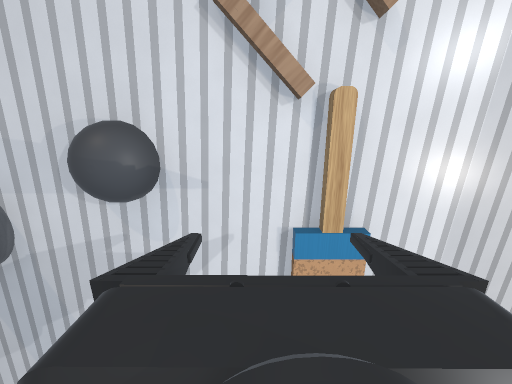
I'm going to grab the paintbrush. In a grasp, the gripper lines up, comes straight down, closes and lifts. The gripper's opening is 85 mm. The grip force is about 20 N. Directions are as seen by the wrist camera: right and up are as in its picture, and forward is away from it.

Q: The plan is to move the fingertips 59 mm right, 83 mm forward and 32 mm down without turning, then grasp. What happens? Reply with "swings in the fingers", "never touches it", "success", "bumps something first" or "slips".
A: success

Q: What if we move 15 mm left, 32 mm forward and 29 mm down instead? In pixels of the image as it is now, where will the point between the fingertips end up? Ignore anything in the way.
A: (250, 268)

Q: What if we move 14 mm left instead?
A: (250, 237)

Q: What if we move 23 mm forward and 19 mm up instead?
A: (272, 201)

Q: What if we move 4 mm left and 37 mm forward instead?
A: (266, 227)
